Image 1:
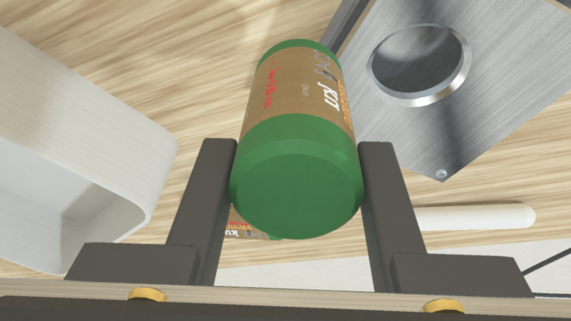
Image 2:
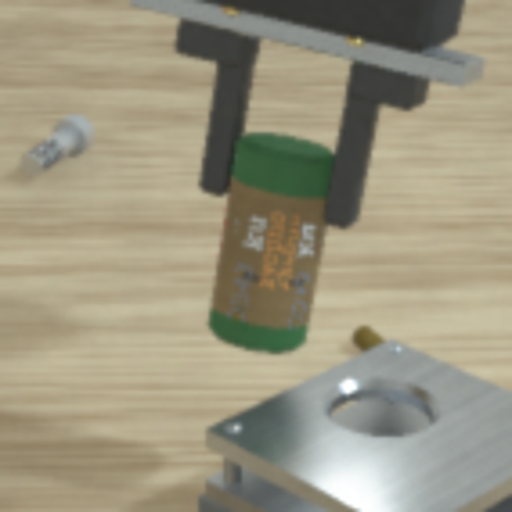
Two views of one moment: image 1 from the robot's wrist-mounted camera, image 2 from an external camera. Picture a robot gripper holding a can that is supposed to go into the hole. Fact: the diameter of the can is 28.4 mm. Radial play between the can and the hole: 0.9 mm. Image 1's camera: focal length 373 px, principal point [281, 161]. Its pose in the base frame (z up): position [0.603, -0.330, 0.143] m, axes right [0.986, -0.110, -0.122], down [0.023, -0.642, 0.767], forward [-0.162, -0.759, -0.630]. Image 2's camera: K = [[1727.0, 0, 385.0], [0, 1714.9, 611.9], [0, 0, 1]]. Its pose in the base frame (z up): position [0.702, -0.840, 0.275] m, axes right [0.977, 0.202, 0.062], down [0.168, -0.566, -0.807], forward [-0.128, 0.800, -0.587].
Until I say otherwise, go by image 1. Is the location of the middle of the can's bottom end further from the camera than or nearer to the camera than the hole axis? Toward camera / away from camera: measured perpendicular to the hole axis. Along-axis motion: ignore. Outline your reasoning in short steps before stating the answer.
Image 1: leading end at [298, 79], hole at [416, 69]
Image 2: leading end at [255, 339], hole at [381, 406]
Let g be the gap along the axis, d the offset away from image 1's camera, and s the offset to the right in image 1
s ≈ -38.6 mm
In image 1 it looks -5.7 mm out along the axis: 0.61 g + 0.77 d + 0.18 s = -5.7
In image 2 it looks 16.9 mm out along the axis: 0.87 g - 0.48 d - 0.06 s = 16.9
Solving: g = 12.3 mm, d = -8.1 mm
So: Nearer
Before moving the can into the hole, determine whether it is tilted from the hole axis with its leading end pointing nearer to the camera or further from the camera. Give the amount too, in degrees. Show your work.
If it were straight, the can would be seen about 38° from end-on
It's seen about 26° from end-on
Its rear end leans 38 - 26 = 12° nearer to the camera, so its leading end points further from the camera
So: Further, 12°
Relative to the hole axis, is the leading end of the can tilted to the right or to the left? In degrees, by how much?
Left, 6°
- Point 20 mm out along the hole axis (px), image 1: [423, 109]
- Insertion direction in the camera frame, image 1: [0.12, -0.77, 0.63]
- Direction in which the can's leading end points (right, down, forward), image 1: [0.05, -0.62, 0.79]
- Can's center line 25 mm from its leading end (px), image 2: [270, 255]
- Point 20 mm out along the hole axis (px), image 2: [385, 344]
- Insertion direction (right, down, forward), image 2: [-0.06, 0.81, 0.59]
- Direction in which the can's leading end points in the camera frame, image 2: [-0.20, 0.89, 0.42]
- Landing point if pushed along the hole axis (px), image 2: [254, 377]
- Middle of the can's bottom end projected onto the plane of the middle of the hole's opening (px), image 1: [301, 57]
